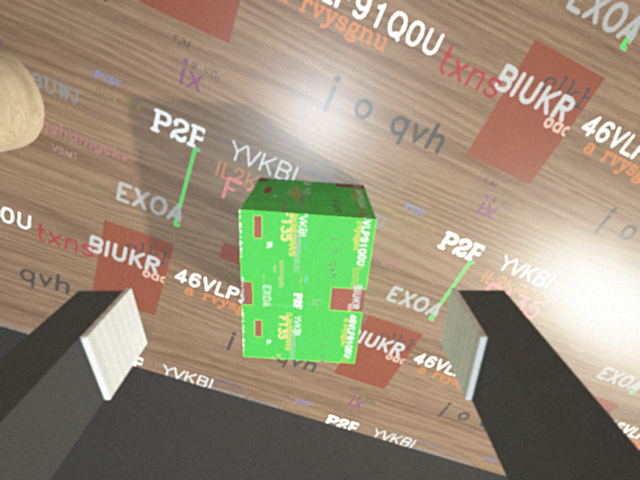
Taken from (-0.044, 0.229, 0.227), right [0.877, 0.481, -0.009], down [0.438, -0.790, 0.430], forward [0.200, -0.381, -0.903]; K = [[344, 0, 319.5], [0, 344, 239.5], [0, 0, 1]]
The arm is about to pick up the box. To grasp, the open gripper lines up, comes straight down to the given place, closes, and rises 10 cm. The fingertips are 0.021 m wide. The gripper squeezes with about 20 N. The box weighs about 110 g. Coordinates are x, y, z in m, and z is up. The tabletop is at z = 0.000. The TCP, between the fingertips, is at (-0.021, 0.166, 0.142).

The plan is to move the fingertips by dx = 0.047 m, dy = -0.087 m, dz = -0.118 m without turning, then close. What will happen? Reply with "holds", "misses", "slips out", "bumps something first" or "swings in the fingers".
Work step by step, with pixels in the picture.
Open fingertips: (245, 323) and (372, 323)
Their height above the table: 0.023 m
Way in: clear.
The fingers overlap it by 0.039 m from their tips.
Width at the pads: 0.070 m
Once gripped, the pads press on it head-on.
Weight: about 110 g
Center of mass: (305, 267), 0.048 m horizontally from the middle of where it's gripped
The pads can hold that.
Answer: holds

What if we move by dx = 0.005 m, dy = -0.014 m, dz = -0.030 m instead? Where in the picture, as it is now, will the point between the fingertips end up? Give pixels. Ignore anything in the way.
(293, 299)

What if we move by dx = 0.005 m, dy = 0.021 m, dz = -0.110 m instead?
(332, 173)

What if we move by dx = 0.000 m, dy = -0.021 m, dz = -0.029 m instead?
(274, 307)
